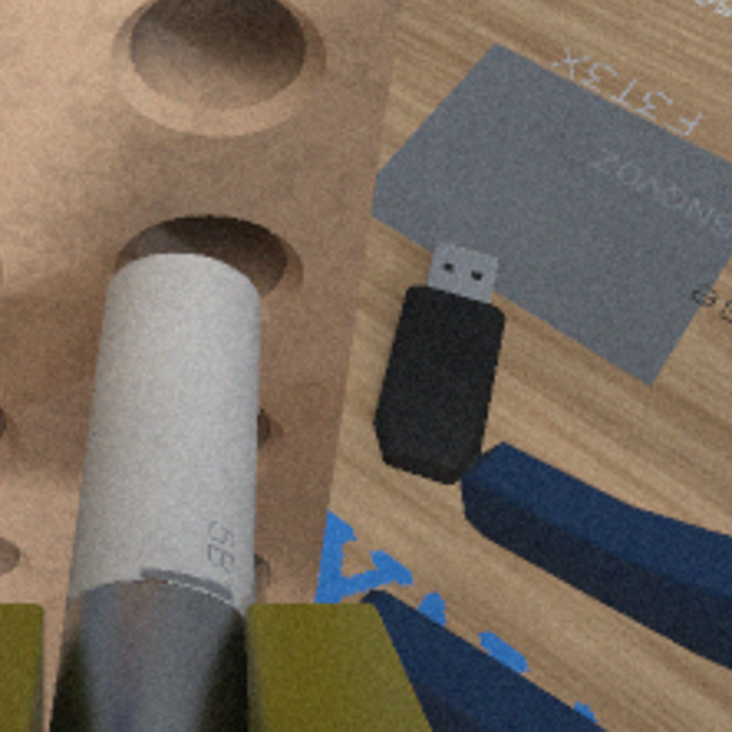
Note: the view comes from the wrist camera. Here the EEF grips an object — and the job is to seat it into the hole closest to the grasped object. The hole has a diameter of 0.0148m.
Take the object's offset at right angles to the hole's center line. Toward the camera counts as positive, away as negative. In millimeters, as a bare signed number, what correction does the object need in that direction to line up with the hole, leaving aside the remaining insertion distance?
-2

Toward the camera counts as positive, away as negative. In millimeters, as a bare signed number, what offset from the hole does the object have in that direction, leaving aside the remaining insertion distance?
2

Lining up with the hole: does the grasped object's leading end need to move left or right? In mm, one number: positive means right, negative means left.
2

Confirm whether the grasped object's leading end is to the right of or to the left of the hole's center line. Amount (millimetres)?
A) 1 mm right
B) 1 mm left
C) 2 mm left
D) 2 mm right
C

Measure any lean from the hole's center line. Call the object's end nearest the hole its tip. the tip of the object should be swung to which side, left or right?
left

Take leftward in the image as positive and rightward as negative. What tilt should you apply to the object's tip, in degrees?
2.9°

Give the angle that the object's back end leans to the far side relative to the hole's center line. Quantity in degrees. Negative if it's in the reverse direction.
-0.2
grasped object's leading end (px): (183, 299)
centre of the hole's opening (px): (208, 276)
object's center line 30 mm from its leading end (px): (156, 636)
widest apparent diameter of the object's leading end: 155 px
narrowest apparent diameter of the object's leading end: 94 px
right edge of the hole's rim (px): (287, 277)
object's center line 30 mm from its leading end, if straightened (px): (176, 638)
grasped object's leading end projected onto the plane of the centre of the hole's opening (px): (184, 265)
